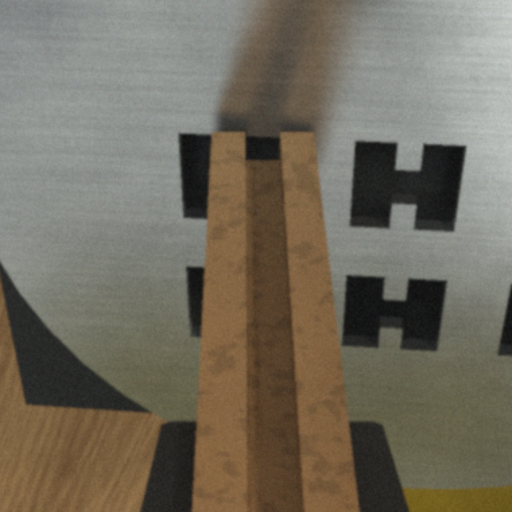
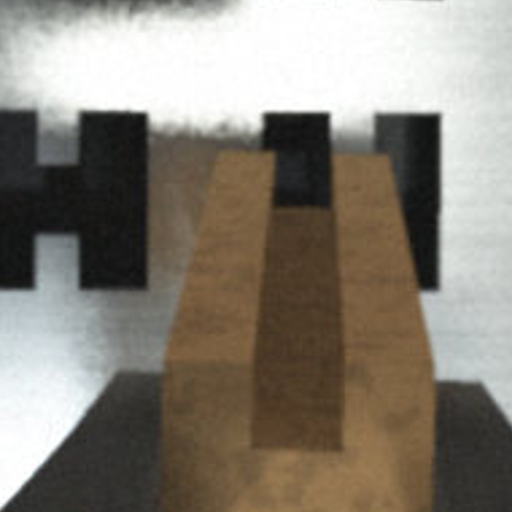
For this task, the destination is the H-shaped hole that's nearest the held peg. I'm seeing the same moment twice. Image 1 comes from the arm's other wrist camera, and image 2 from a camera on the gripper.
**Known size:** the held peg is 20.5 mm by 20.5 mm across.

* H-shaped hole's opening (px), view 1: (233, 179)
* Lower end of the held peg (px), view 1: (262, 175)
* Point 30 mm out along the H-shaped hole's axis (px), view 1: (216, 272)
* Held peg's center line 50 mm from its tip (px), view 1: (267, 332)
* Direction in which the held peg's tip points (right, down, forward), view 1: [0.00, -0.53, 0.85]
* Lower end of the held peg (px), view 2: (301, 235)
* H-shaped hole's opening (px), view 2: (351, 201)
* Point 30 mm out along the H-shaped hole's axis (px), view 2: (383, 231)
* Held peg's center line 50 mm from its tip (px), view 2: (299, 339)
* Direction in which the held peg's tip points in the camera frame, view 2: [0.05, -0.12, 0.99]
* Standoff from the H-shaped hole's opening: 3.3 mm
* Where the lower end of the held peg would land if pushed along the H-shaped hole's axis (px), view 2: (299, 232)
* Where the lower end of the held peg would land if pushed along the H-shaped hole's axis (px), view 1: (263, 165)
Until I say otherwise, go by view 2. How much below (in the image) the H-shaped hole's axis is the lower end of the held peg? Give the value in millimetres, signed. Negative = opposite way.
3.8
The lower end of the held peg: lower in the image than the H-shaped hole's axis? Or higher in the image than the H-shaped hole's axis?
Lower
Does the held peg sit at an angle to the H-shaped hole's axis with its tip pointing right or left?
Right
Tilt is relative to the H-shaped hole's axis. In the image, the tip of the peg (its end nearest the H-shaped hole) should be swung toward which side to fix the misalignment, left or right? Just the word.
left
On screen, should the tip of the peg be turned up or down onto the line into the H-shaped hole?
down
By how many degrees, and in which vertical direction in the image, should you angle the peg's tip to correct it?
5° down
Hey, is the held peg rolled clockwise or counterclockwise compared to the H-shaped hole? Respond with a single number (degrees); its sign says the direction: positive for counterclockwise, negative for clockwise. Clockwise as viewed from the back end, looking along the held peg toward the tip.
0
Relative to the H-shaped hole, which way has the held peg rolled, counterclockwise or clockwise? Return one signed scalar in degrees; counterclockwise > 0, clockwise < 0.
0
